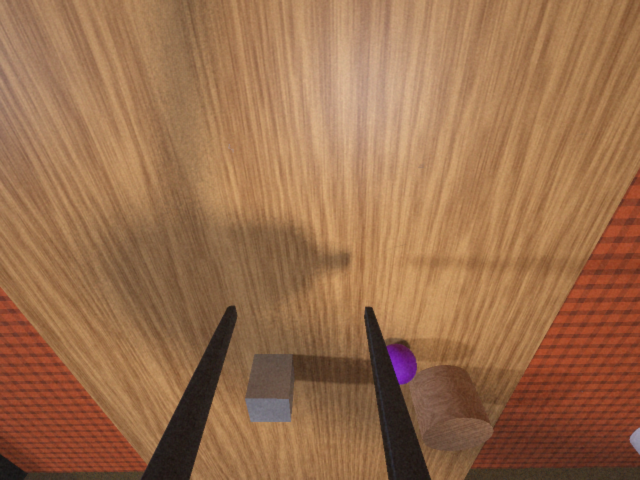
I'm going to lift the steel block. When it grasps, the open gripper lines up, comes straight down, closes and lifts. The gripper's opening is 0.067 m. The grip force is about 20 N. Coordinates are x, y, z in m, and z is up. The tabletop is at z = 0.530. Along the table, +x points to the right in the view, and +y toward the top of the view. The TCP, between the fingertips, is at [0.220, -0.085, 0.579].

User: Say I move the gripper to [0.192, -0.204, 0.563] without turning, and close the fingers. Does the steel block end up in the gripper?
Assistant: Yes

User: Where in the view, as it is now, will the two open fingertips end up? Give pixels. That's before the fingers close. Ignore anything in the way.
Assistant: [227, 403] and [313, 404]

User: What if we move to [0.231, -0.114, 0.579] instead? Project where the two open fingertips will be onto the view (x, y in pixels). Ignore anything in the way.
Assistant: [263, 345] and [380, 346]

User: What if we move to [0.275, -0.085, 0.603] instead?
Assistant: [343, 351] and [491, 352]

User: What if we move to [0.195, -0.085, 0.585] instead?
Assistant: [184, 320] and [317, 320]
